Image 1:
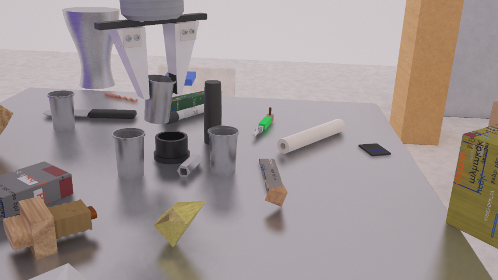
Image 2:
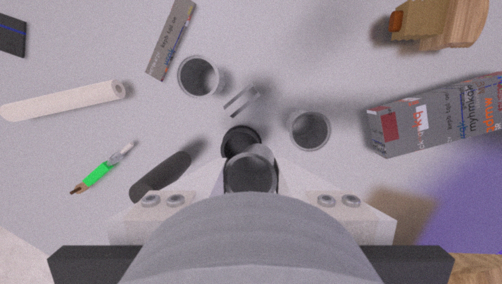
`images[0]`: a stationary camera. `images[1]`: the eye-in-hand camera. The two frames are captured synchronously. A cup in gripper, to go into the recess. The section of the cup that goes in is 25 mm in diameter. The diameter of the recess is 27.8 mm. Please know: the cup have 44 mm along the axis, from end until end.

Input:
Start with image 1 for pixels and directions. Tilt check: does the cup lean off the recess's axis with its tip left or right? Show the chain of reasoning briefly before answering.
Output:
Tip at (156, 119)
30 mm back along its center line: (159, 91)
If it were straight, that would be at (155, 91)
The difference has a component of 3.5 px right
At about 1.01 px/mm, that's 3.5 / 1.01 = 3.5 mm
Its tail end leans asin(3.5 / 30) = 7° that way, so its tip points left
=> left

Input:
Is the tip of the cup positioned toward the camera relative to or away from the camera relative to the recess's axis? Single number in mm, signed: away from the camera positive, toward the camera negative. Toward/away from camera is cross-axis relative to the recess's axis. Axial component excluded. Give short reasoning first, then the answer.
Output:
Image 1: tip at (156, 119), recess at (171, 135)
Image 2: tip at (257, 159), recess at (239, 150)
Let g be the gap along the axis, d the offset away from image 1's camera, and s the offset to the right in image 1
s ≈ -14.6 mm
In image 1 it looks 16.8 mm out along the axis: 0.94 g + 0.34 d + 0.01 s = 16.8
In image 2 it looks 1.8 mm out along the axis: 0.3 g + 0.95 d - 0.09 s = 1.8
Solving: g = 20.1 mm, d = -5.8 mm
=> -5.8
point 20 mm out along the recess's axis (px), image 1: (170, 117)
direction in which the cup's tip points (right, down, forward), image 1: [-0.15, 0.93, 0.34]
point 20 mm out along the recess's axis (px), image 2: (237, 158)
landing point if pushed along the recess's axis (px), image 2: (258, 152)
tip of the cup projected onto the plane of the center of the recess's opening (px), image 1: (157, 138)
